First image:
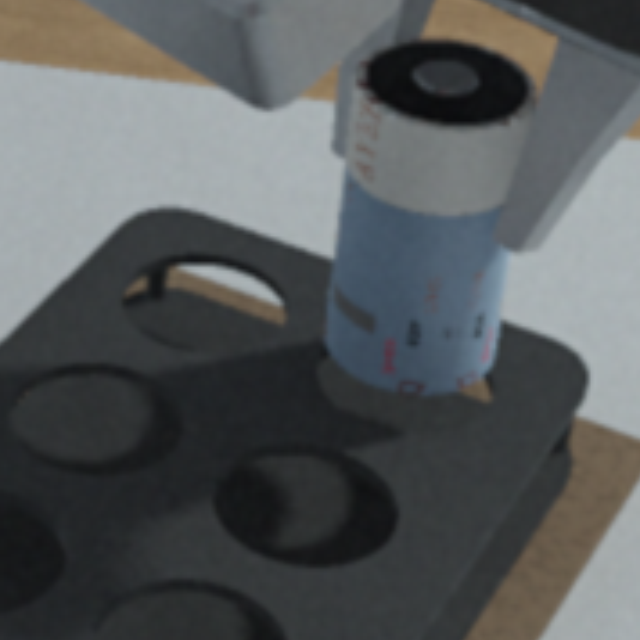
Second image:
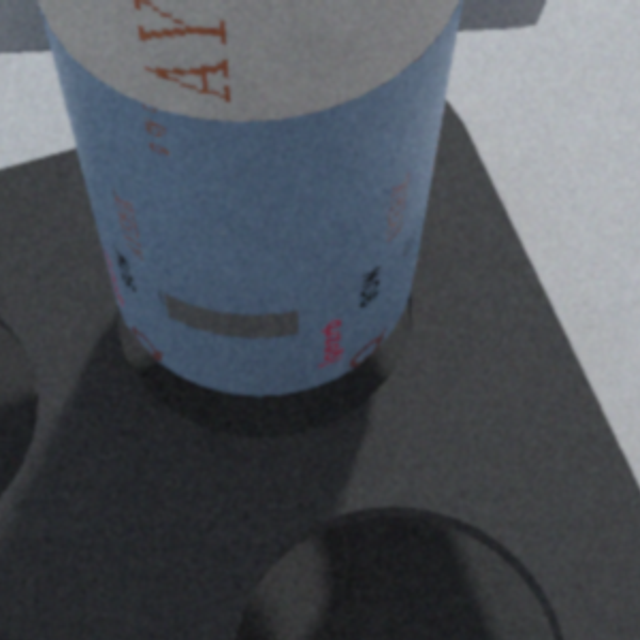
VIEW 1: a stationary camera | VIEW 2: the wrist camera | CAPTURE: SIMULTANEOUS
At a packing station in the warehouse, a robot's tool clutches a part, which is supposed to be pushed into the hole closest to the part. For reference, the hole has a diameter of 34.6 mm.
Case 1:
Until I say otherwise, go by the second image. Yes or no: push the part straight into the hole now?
Yes. It's lined up and straight, so slide it straight in.
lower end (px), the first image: (408, 343)
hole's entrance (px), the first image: (404, 377)
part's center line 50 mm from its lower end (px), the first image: (439, 131)
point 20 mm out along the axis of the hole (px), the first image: (415, 297)
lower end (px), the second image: (262, 262)
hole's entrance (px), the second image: (263, 303)
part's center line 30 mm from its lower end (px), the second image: (254, 64)
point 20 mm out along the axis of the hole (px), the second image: (259, 198)
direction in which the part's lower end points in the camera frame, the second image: [0.04, 0.36, 0.93]
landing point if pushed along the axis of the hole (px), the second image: (263, 305)
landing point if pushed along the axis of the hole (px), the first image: (403, 378)
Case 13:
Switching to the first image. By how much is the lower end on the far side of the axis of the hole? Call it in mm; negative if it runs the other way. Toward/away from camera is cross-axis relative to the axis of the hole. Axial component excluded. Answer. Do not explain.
-0.2
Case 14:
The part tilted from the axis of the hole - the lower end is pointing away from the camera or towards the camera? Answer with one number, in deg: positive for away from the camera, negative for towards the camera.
0
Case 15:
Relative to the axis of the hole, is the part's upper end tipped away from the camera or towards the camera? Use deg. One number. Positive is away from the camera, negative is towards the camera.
0
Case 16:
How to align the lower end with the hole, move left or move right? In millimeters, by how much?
right, 0.1 mm
